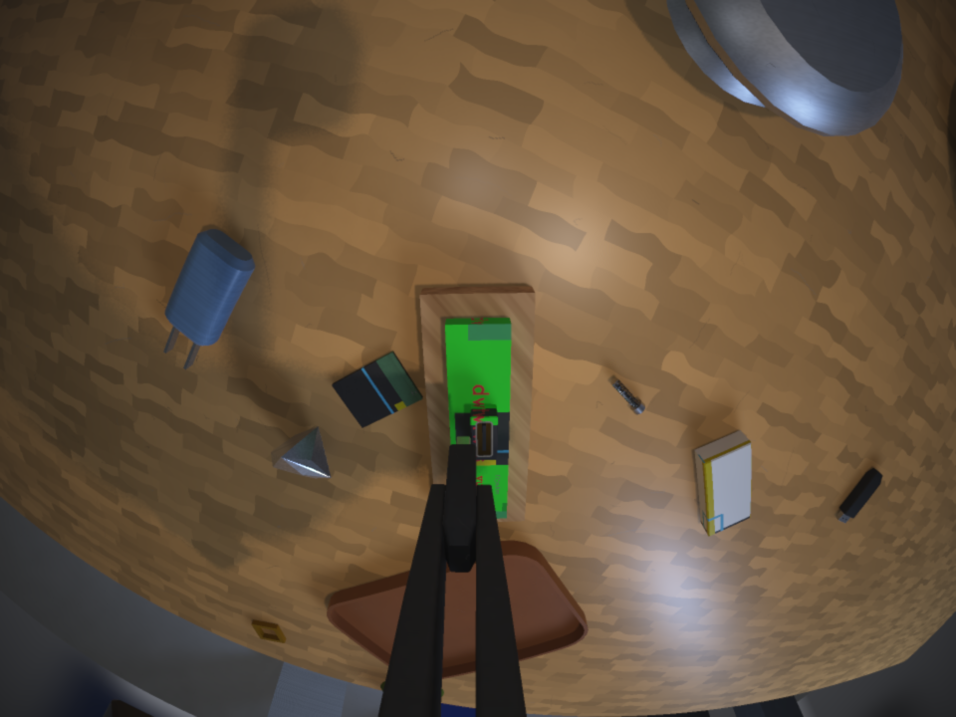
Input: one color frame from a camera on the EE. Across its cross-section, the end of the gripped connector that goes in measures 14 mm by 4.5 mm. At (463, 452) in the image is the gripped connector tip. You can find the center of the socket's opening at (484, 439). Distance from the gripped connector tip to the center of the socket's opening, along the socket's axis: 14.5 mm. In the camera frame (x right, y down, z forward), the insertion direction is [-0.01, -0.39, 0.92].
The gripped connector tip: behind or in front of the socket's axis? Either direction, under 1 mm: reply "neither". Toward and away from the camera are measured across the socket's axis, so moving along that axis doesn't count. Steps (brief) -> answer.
Tip at (463, 452), socket at (484, 439)
Gap along the axis ≈ 14.5 mm
Pushed straight in, it lands at (464, 430)
Its miss has a component of 9.7 px toward the viewer
Scale that way ≈ 2.27 px/mm
Offset = 9.7 / 2.27 = 4.3 mm
So: in front

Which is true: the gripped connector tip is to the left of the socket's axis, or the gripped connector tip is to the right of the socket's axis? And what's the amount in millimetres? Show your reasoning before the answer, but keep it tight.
Tip at (463, 452), socket at (484, 439)
Gap along the axis ≈ 14.5 mm
Pushed straight in, it lands at (464, 430)
Its miss has a component of 19.8 px to the left
Scale that way ≈ 2.71 px/mm
Offset = 19.8 / 2.71 = 7.3 mm
So: left, 7.3 mm

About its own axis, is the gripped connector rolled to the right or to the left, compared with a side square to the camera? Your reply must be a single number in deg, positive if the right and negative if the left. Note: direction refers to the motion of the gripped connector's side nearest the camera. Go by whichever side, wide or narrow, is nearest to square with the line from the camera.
-3

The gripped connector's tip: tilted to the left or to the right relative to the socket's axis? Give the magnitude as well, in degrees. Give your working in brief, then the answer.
Tip at (463, 452)
30 mm back along its center line: (461, 518)
If it were straight, that would be at (462, 512)
The difference has a component of 1.1 px to the left
At about 3.53 px/mm, that's 1.1 / 3.53 = 0.3 mm
Its tail end leans asin(0.3 / 30) = 1° that way, so its tip points to the right
So: right, 1 degree
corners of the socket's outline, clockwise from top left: (476, 422), (491, 422), (491, 455), (477, 455)
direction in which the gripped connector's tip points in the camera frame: [0.00, -0.45, 0.89]
